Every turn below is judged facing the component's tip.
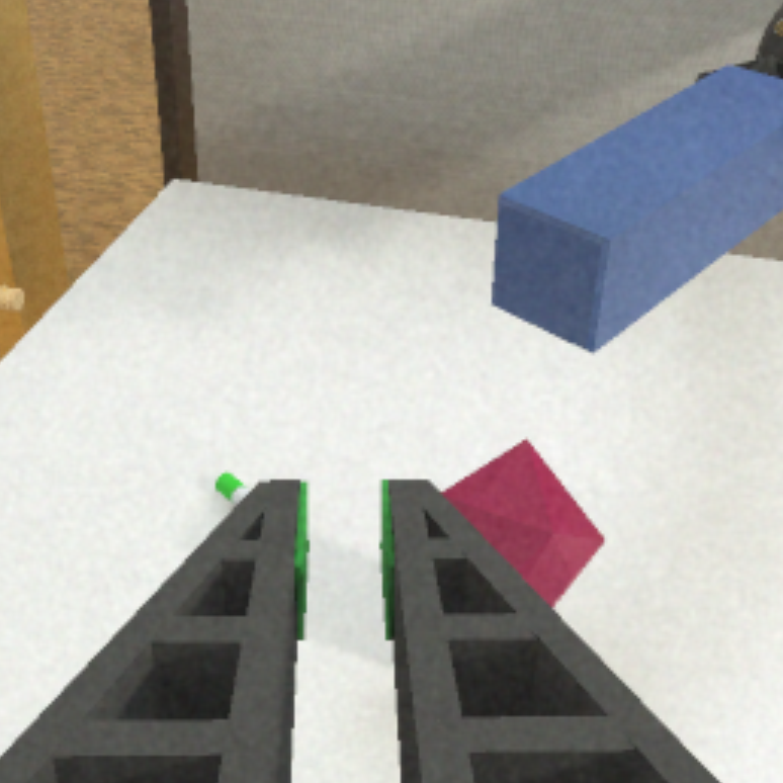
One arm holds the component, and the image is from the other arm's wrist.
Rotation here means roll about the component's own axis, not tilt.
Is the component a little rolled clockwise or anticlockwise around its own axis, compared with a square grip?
Clockwise
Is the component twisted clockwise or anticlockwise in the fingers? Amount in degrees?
Clockwise, 27 deg
